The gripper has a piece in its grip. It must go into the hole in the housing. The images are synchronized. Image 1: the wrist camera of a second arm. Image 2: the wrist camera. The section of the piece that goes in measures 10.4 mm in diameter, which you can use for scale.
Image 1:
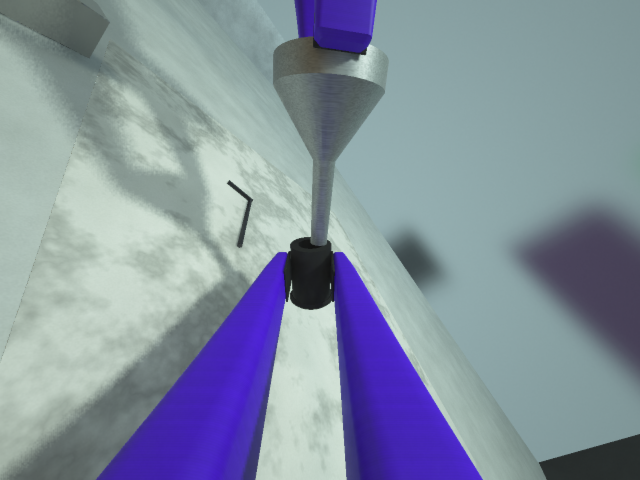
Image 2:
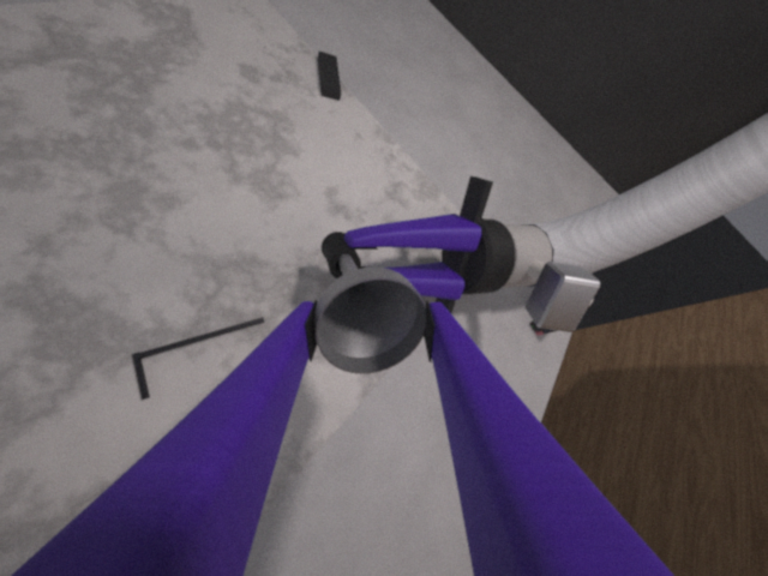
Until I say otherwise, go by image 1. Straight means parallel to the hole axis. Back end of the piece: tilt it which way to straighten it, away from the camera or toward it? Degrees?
Toward the camera, 2°
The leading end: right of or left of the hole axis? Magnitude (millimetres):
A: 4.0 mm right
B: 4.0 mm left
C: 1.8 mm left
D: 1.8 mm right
A
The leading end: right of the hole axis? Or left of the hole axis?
Right
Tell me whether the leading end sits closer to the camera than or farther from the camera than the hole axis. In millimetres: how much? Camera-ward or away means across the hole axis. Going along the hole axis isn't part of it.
0.3 mm farther
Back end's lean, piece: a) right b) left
a
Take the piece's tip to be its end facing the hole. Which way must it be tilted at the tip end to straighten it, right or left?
right
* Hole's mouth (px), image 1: (310, 243)
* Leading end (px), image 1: (318, 242)
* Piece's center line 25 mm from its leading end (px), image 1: (321, 193)
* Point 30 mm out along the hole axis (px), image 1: (309, 184)
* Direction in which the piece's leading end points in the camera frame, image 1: [-0.07, 0.94, 0.33]
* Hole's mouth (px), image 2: (345, 265)
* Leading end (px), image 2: (345, 260)
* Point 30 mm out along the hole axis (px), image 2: (354, 289)
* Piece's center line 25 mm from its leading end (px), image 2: (352, 276)
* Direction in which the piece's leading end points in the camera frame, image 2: [-0.27, -0.44, 0.86]
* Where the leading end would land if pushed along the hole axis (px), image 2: (345, 260)
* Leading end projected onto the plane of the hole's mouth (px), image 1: (318, 243)
